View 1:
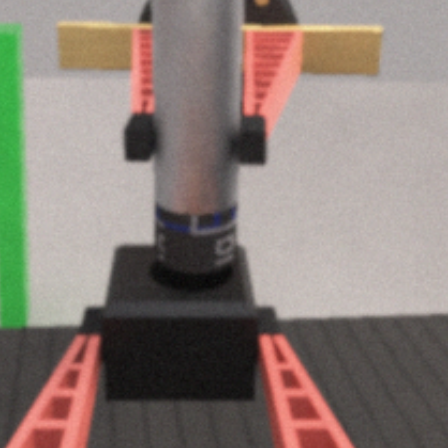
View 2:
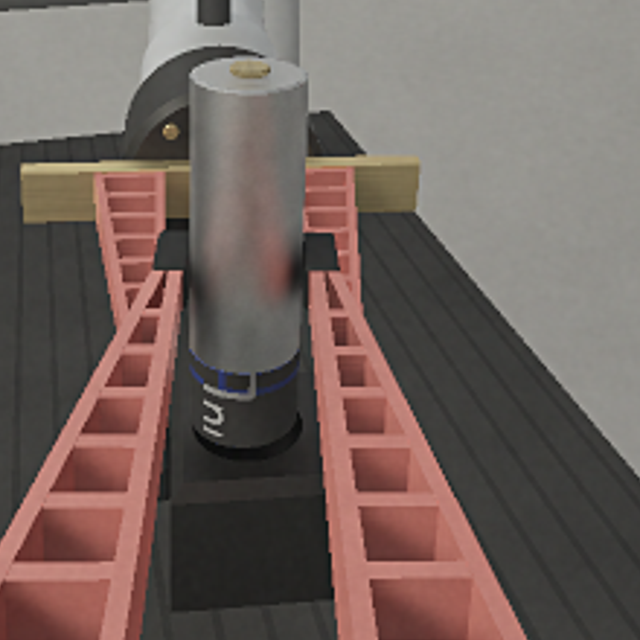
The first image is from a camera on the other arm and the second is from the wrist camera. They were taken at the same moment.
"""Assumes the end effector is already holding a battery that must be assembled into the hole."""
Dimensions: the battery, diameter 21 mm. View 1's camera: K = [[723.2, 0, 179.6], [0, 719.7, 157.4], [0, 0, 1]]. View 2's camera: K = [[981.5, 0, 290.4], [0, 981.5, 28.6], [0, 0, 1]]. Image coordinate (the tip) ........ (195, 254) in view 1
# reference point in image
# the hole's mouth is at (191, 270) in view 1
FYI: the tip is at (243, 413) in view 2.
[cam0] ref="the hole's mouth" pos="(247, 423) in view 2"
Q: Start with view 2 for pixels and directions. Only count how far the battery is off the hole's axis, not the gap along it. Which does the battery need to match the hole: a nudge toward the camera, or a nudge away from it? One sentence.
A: It needs a nudge away from the camera.

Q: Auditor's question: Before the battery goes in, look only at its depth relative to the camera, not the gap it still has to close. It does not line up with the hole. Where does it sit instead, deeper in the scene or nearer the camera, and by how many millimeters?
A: Nearer the camera, 1.8 mm

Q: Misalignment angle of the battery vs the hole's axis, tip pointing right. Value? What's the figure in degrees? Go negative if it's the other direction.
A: 0
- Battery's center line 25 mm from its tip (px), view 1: (196, 164)
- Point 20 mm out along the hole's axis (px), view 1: (192, 199)
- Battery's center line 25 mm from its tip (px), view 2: (245, 299)
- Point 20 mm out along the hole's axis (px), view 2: (249, 334)
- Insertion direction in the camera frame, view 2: [-0.03, 0.96, 0.26]
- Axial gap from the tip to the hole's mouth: 0.37 cm
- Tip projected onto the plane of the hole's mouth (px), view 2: (243, 429)
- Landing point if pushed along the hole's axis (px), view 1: (195, 267)
